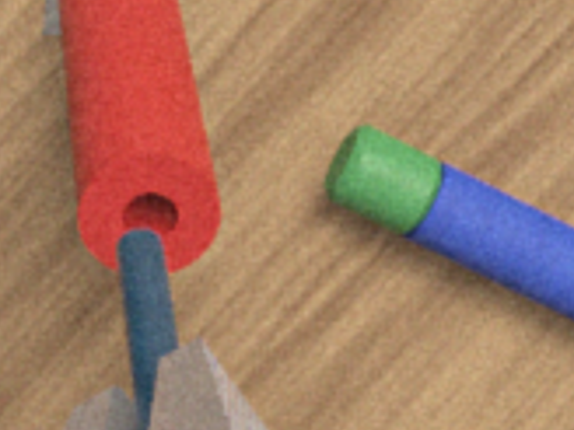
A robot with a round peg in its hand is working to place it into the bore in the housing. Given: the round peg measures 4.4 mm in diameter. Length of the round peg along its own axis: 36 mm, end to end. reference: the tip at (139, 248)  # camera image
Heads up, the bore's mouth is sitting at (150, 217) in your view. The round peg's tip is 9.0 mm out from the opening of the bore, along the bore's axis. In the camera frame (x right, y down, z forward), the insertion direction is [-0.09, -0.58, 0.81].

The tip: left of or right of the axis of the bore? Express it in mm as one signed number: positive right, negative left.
-1.4

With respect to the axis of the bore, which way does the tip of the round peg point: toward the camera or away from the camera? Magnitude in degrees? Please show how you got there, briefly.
Tip at (139, 248)
10 mm back along its center line: (148, 312)
If it were straight, that would be at (148, 312)
The difference has a component of 0.0 px toward the camera
At about 9.65 px/mm, that's 0.0 / 9.65 = 0.0 mm
Its tail end leans asin(0.0 / 10) = 0° that way
=> 0°

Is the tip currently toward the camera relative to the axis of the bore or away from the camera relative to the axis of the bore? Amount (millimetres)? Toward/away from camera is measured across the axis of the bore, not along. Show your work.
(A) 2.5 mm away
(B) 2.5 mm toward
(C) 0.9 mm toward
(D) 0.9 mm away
Tip at (139, 248), bore at (150, 217)
Gap along the axis ≈ 9.0 mm
Pushed straight in, it lands at (132, 196)
Its miss has a component of 23.2 px toward the camera
Scale that way ≈ 9.13 px/mm
Offset = 23.2 / 9.13 = 2.5 mm
=> B

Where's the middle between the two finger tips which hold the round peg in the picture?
(178, 420)

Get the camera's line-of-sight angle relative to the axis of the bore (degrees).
32°

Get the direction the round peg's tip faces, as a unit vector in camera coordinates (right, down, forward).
[-0.09, -0.58, 0.81]
